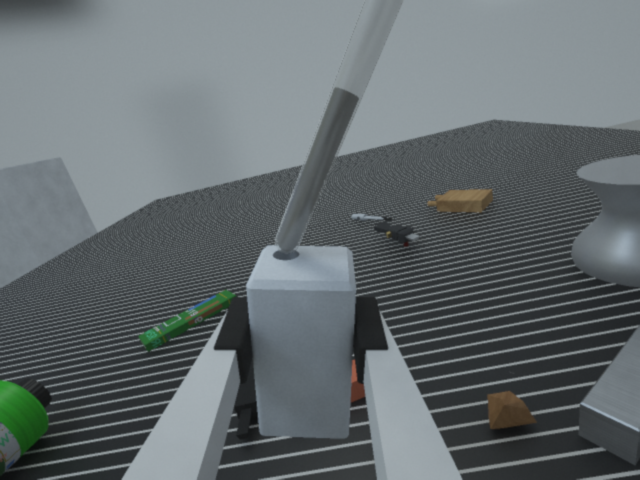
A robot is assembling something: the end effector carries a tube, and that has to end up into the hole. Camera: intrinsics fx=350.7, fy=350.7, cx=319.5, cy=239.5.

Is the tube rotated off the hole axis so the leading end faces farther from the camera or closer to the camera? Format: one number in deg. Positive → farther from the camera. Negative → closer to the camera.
13
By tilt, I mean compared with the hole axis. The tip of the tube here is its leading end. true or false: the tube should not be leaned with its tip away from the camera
true
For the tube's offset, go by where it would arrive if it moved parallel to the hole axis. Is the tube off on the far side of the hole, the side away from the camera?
Yes
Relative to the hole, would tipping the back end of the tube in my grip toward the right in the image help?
No
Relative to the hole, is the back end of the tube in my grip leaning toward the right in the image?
Yes
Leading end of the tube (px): [283, 250]
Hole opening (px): [286, 254]
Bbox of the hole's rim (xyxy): [272, 249, 299, 260]
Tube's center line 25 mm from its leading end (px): [308, 187]
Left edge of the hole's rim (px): [272, 255]
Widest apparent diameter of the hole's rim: 27 px
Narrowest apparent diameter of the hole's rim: 11 px
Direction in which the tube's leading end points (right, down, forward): [-0.36, 0.78, 0.51]
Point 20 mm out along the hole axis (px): [283, 196]
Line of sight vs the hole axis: 65°
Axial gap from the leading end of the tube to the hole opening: 0.6 mm
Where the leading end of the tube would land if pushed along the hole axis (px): [283, 252]
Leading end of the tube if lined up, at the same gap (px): [285, 252]
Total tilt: 23°
